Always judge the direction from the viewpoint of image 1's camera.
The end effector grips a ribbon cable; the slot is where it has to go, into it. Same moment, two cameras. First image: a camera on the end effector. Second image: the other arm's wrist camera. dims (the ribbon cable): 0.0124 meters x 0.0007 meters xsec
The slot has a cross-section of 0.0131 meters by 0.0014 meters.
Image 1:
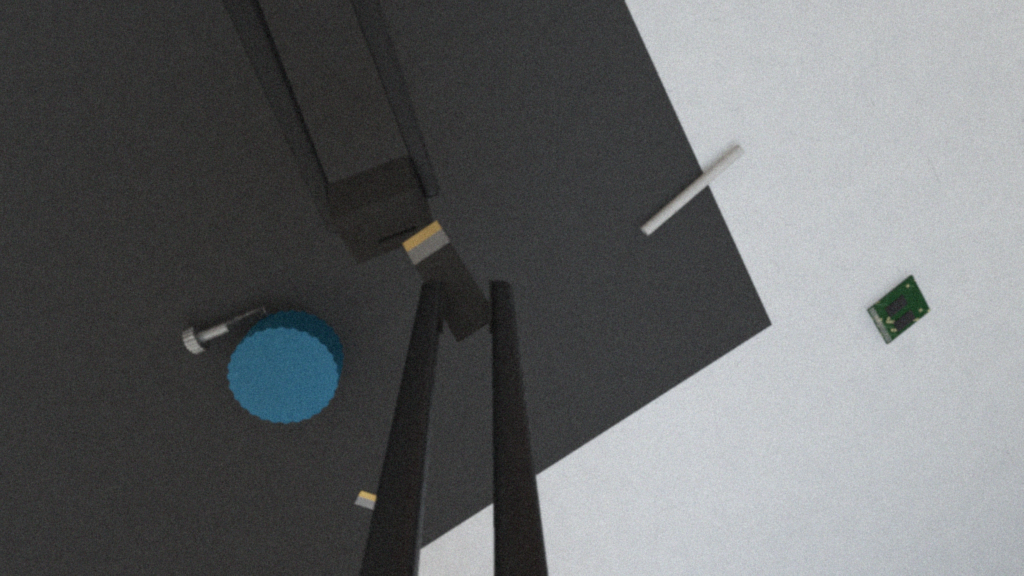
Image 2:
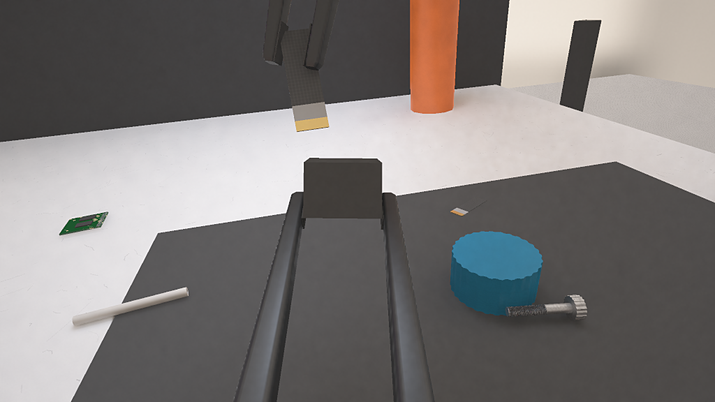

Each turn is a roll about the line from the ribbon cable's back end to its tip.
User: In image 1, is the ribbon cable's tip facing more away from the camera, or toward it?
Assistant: away
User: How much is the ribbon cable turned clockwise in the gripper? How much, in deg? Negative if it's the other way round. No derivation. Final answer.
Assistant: -23.3
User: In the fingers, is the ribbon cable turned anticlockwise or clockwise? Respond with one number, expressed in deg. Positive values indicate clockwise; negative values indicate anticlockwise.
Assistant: -23.3
